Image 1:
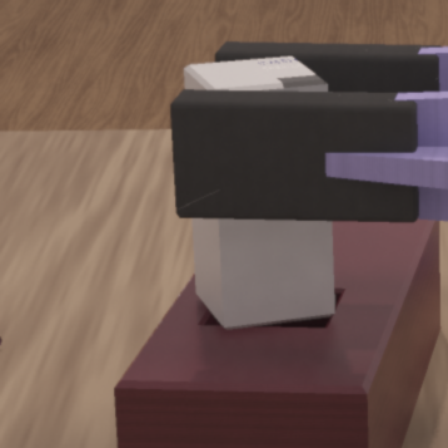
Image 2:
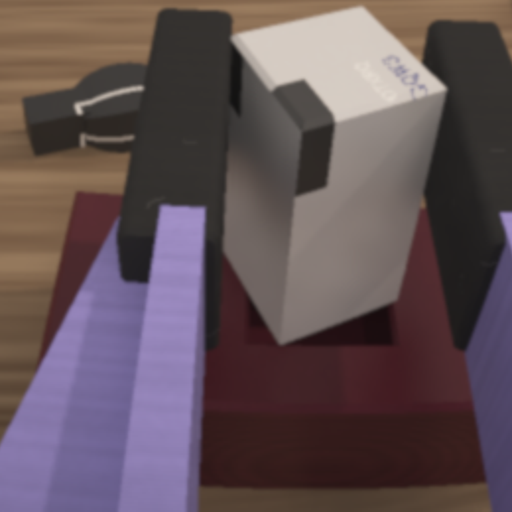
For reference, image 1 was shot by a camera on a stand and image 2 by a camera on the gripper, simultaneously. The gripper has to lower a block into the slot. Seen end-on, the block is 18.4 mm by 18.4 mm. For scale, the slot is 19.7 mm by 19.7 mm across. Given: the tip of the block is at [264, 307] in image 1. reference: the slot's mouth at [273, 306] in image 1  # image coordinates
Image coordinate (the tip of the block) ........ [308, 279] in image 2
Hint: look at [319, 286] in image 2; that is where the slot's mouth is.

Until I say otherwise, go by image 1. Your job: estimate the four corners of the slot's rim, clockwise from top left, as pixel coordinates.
[225, 286], [341, 289], [323, 326], [202, 324]
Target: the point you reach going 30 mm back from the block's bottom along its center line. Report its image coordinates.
[257, 128]
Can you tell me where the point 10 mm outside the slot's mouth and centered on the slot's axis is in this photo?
[271, 248]
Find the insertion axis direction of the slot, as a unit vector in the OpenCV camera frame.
[-0.01, 0.95, 0.32]
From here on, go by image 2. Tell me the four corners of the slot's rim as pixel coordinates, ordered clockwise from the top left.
[250, 234], [380, 238], [394, 342], [249, 340]
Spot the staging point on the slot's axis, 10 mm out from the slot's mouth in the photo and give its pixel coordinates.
[326, 241]
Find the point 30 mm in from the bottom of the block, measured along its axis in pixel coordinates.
[328, 120]
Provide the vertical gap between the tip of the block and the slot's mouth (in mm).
0.3 mm
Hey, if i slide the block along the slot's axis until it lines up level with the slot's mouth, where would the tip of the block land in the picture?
[308, 280]
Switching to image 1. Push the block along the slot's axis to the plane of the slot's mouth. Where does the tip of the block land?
[264, 309]
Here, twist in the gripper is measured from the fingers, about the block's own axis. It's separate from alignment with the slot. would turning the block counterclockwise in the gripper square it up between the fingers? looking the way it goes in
no
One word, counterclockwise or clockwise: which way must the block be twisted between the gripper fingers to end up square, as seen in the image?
clockwise
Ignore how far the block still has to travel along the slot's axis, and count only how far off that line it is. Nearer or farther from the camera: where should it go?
farther
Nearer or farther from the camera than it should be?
nearer
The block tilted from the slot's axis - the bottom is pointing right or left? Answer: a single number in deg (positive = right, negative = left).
0
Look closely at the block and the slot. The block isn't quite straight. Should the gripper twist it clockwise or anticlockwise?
clockwise
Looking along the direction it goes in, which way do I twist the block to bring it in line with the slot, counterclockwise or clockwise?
Twist it 25° clockwise.
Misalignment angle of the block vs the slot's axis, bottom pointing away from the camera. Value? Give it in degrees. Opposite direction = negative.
1
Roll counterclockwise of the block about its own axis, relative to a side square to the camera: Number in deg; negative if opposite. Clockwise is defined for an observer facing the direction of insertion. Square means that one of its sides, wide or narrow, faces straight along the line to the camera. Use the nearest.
15
